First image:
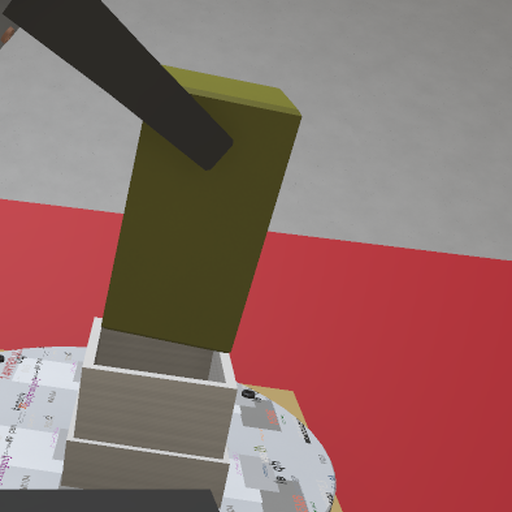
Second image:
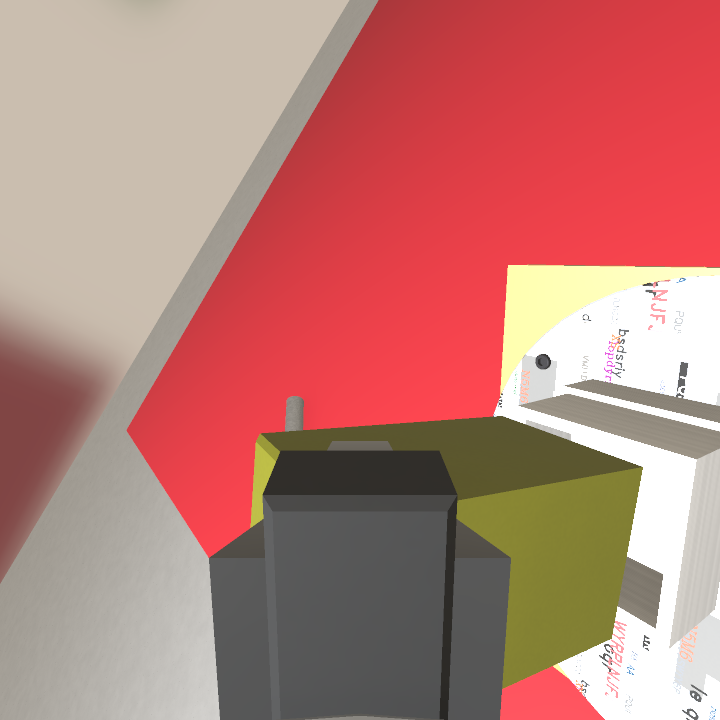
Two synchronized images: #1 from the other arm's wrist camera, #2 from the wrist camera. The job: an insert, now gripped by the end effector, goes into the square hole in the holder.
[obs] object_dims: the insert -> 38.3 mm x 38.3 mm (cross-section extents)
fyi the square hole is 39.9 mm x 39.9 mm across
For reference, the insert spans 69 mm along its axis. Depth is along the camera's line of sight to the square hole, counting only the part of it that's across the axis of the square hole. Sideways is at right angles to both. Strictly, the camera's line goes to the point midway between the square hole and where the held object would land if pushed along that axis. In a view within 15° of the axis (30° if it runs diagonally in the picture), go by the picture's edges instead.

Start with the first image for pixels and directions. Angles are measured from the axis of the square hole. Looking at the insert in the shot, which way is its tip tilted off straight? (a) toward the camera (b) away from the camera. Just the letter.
b
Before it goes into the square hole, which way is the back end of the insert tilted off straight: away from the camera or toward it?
The back end is tilted 6° toward the camera.
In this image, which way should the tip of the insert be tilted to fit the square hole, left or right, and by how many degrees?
Right, 4 degrees
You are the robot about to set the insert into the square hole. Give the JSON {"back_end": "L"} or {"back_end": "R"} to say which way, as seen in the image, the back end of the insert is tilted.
{"back_end": "R"}
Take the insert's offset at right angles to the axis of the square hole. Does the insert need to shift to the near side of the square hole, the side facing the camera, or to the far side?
far
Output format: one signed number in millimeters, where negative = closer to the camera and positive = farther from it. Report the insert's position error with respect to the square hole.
-4.1
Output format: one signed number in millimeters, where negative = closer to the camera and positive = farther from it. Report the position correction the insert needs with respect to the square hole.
4.1
